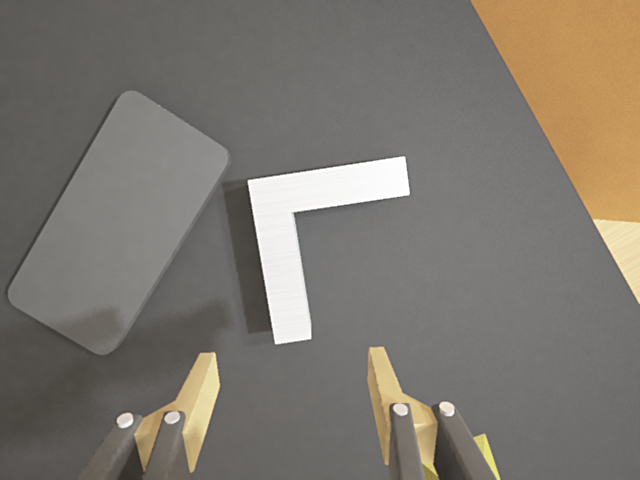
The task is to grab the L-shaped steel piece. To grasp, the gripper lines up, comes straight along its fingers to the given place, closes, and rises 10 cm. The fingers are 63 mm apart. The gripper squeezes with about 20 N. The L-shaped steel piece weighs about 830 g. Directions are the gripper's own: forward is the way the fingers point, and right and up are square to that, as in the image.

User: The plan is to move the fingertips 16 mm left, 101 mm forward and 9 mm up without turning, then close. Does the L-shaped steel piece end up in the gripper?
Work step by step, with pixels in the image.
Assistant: Open fingertips: [224, 255] and [322, 252]
Their height above the table: 13 mm
Way in: clear.
The fingers overlap it by 17 mm from their tips.
Width at the pads: 23 mm
Once gripped, the pads press on it head-on.
Weight: about 830 g
Center of mass: [307, 228]
The pads can hold that.
Answer: Yes

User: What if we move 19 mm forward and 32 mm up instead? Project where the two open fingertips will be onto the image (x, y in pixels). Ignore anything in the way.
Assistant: [218, 281] and [363, 277]

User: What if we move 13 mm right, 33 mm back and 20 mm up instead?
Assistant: [229, 387] and [424, 380]
